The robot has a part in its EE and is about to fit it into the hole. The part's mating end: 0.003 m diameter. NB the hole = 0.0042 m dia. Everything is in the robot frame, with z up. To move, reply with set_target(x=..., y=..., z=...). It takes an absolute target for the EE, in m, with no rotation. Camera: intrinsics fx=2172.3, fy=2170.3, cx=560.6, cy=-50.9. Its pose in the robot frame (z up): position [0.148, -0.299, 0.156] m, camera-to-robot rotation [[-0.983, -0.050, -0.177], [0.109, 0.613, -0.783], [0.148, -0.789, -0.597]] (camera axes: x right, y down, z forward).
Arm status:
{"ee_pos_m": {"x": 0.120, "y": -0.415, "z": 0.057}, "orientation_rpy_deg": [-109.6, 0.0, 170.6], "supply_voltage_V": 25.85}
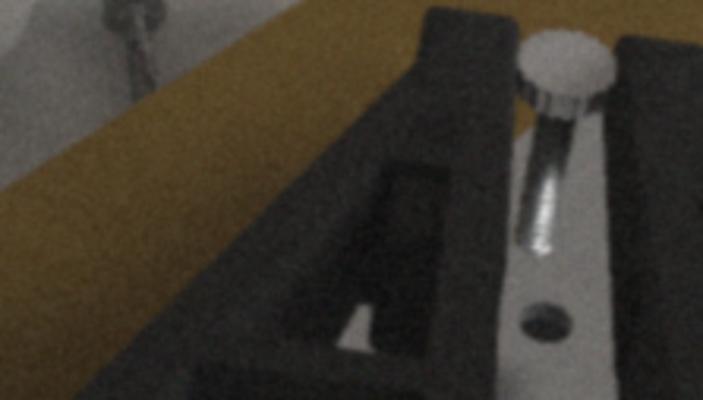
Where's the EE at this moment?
{"x": 0.120, "y": -0.415, "z": 0.057}
